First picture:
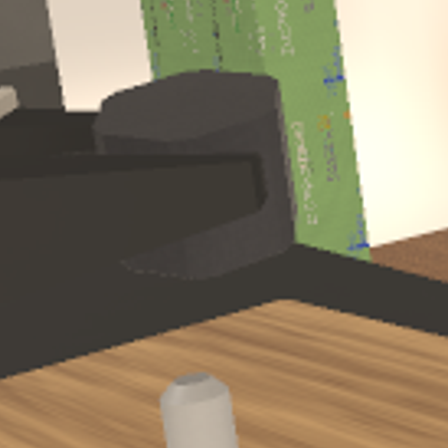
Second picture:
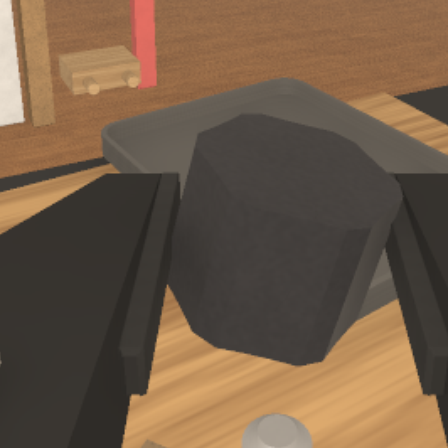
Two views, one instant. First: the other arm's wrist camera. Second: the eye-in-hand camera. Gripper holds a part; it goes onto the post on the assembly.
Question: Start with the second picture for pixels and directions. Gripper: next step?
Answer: Tilt the part's upper end 13° left, pivoting on its leading end. Move the part 2 mm right and 4 mm closer to the camera. Then guide it straight on.
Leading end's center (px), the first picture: (209, 237)
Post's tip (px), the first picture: (191, 378)
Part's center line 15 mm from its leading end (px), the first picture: (189, 117)
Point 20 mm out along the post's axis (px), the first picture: (165, 211)
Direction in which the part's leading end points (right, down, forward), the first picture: [0.10, 0.91, 0.40]
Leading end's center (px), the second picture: (259, 292)
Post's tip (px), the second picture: (277, 430)
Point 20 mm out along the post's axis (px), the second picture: (282, 288)
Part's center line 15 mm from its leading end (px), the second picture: (295, 178)
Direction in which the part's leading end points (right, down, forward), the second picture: [-0.25, 0.90, 0.35]
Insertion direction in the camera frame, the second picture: [-0.02, 0.93, 0.37]
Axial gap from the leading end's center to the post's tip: 16 mm
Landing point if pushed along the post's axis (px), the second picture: (257, 399)
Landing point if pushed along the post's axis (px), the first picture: (230, 368)
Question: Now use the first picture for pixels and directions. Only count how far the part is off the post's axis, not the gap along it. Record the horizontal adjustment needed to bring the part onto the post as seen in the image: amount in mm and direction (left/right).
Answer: 5 mm left
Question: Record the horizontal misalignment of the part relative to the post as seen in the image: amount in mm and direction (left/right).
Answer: 5 mm right
